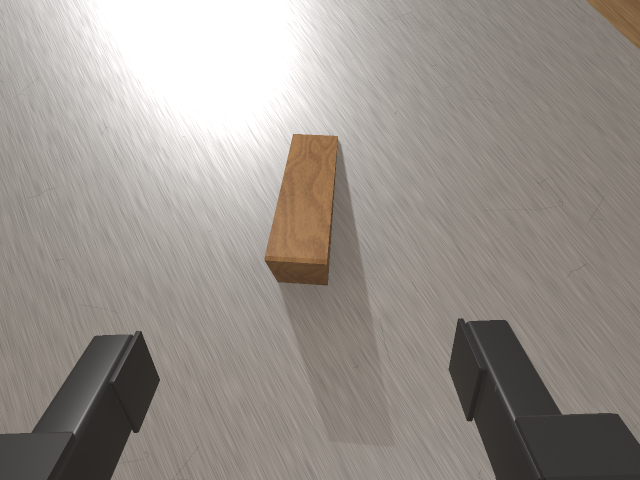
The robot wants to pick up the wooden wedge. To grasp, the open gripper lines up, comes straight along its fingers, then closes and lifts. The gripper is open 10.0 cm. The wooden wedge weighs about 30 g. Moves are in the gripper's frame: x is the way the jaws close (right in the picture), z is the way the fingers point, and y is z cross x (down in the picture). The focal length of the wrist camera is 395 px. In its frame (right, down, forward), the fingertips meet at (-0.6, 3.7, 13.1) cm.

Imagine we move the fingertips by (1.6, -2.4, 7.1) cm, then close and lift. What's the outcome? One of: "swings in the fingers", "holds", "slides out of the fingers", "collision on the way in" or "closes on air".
holds

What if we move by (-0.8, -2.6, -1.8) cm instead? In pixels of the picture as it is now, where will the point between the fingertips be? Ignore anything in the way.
(262, 334)

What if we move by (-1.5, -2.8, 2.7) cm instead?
(255, 237)

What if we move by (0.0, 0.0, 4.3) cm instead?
(304, 272)

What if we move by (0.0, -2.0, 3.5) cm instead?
(300, 242)
